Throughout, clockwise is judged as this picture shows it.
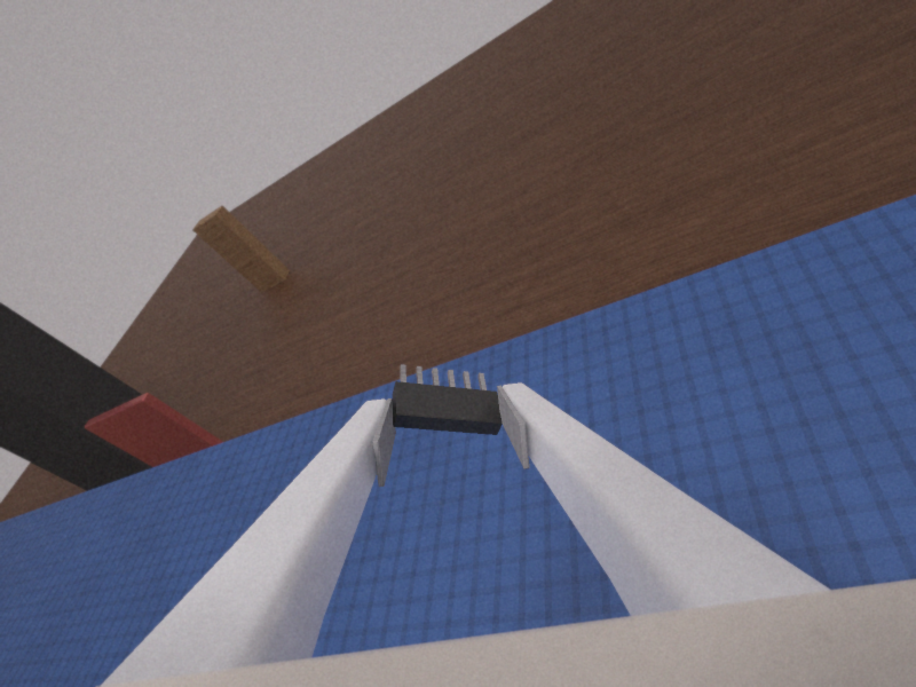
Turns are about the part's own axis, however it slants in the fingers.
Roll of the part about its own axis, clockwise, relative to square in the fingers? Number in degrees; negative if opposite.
18
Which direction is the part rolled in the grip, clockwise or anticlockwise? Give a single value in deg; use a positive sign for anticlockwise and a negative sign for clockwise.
-18
